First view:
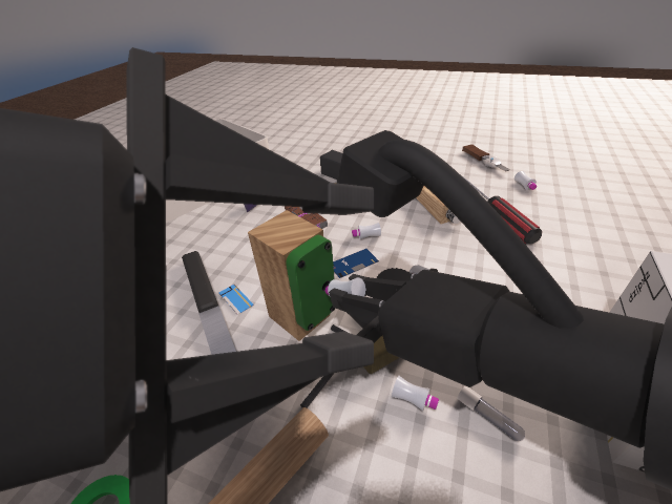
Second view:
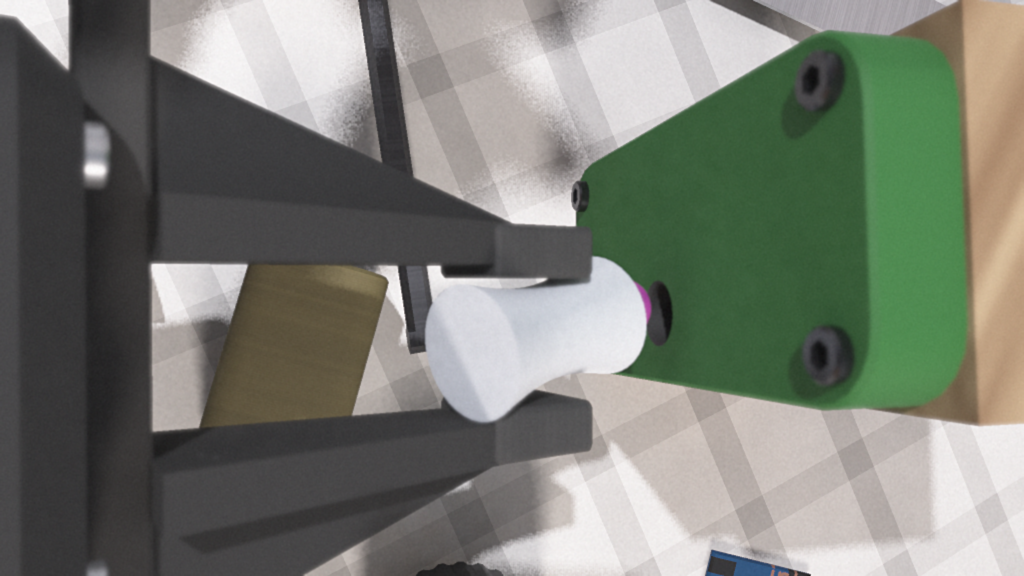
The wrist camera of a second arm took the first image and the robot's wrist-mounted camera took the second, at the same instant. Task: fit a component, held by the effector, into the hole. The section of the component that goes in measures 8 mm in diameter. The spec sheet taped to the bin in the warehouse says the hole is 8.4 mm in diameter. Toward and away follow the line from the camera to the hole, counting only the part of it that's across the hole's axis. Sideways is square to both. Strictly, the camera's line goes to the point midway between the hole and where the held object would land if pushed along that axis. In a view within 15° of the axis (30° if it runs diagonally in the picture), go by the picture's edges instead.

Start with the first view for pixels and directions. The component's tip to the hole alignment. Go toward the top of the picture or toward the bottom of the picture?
up
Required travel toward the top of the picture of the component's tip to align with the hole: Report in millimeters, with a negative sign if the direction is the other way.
2.1
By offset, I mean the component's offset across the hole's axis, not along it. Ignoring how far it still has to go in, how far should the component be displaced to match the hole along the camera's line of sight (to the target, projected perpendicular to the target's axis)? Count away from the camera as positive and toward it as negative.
-0.9 mm
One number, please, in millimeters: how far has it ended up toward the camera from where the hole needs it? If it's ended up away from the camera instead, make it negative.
-0.9 mm
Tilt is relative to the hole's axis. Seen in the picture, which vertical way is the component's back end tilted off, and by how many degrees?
Up, 25°
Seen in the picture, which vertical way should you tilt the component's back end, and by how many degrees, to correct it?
Down, 25°
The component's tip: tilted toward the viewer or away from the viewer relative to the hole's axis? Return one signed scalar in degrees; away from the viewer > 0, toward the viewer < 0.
20
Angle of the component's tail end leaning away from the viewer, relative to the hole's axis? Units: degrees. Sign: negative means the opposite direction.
-20
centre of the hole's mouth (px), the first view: (326, 285)
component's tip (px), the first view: (328, 290)
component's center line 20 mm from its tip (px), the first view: (347, 289)
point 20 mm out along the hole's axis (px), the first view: (345, 298)
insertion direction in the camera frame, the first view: [-0.73, -0.41, 0.55]
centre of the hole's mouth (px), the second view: (658, 313)
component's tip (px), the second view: (630, 305)
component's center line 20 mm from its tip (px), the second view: (535, 333)
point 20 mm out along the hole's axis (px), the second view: (521, 314)
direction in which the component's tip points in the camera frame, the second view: [0.70, -0.16, 0.69]
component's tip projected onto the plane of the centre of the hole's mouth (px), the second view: (652, 305)
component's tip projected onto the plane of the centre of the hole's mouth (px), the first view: (325, 288)
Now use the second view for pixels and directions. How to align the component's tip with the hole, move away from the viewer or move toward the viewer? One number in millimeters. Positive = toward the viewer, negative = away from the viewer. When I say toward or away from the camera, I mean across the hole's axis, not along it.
1.9
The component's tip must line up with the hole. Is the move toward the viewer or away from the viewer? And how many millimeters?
1.9 mm toward
